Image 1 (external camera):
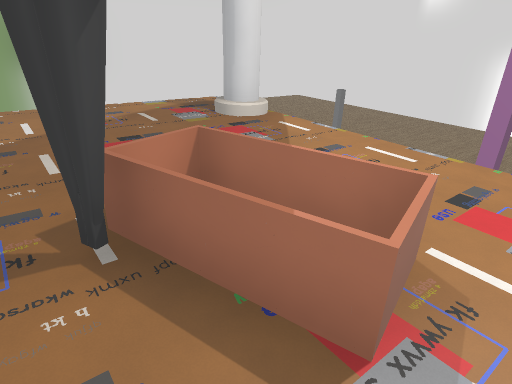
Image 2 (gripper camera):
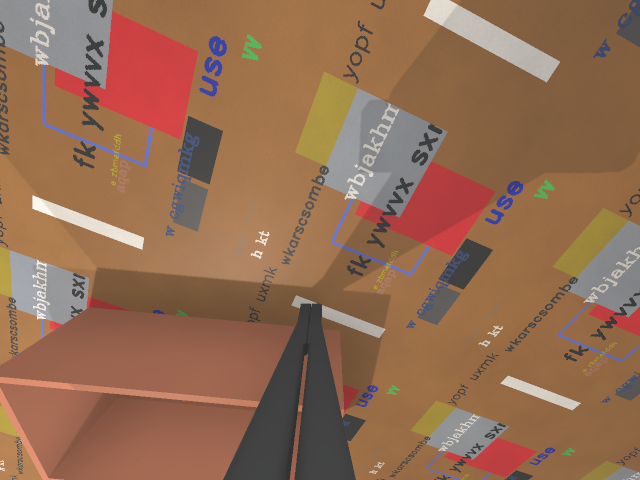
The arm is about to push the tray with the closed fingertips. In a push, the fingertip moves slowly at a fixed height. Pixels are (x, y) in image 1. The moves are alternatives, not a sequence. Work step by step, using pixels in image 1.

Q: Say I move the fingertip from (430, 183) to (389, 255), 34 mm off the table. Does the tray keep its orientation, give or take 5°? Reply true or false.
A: Center of mass: (256, 214)
Looking along the push, its line passes 77 mm left of the center of mass.
Pushing on the left turns it clockwise.
Answer: false

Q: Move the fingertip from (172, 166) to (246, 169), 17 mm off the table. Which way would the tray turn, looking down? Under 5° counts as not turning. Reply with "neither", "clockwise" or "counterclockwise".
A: Center of mass: (256, 214)
Looking along the push, its line passes 79 mm left of the center of mass.
Pushing on the left turns it clockwise.
Answer: clockwise

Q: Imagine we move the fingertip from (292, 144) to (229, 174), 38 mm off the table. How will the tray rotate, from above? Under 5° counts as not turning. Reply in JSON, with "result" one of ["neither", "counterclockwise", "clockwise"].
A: Center of mass: (256, 214)
Looking along the push, its line passes 22 mm right of the center of mass.
Pushing on the right turns it counterclockwise.
Answer: {"result": "counterclockwise"}

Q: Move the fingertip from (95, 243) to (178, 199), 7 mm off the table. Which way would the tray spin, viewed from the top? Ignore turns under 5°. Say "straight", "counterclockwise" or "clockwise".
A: Center of mass: (256, 214)
Looking along the push, its line passes 68 mm left of the center of mass.
Pushing on the left turns it clockwise.
Answer: clockwise

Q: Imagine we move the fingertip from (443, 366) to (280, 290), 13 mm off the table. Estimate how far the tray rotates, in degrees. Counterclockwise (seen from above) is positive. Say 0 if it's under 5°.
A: Center of mass: (256, 214)
Looking along the push, its line passes 41 mm left of the center of mass.
Pushing on the left turns it clockwise.
Answer: -14

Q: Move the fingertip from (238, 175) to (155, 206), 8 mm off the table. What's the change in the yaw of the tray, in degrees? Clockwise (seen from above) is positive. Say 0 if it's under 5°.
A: Center of mass: (256, 214)
Looking along the push, its line passes 70 mm right of the center of mass.
Pushing on the right turns it counterclockwise.
Answer: -29
